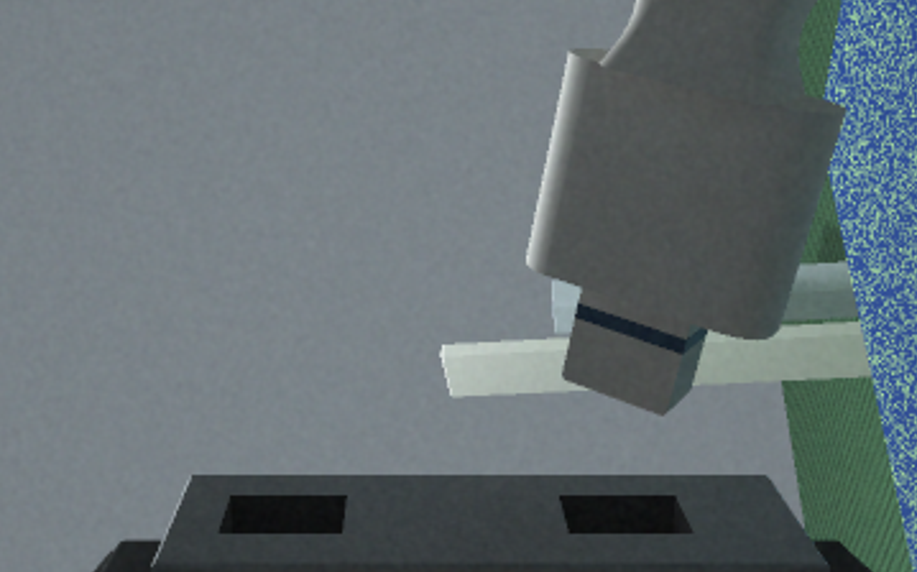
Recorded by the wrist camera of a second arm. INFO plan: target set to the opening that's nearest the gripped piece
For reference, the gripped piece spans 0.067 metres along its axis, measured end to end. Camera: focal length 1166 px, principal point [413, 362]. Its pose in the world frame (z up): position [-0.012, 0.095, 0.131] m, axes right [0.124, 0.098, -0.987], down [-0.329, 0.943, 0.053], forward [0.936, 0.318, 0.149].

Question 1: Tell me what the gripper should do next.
Tilt the gripped piece's rear end 10 degrees left and 2 degrees away from the camera, pivoting on its leading end. Twist it 31 degrees counterclockwise, as seen from its rear end. Shift the gripped piece 0.8 mm right and 2.8 mm towards the camera. Then guide it straight in.
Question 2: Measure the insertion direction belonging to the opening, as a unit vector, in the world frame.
[0.00, 1.00, 0.10]
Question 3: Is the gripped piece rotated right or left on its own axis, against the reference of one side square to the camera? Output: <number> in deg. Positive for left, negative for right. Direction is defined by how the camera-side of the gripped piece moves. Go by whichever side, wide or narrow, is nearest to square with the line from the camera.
16
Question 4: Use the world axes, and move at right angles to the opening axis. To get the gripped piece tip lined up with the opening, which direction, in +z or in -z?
-z
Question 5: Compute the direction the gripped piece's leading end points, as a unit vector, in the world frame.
[0.05, 0.96, 0.26]
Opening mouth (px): [624, 514]
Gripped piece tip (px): [625, 387]
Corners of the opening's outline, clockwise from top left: [558, 495], [675, 495], [693, 533], [569, 533]
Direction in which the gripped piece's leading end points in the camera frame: [-0.16, 0.91, 0.39]
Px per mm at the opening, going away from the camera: 3.5
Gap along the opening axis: 15.9 mm
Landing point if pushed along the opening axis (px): [617, 503]
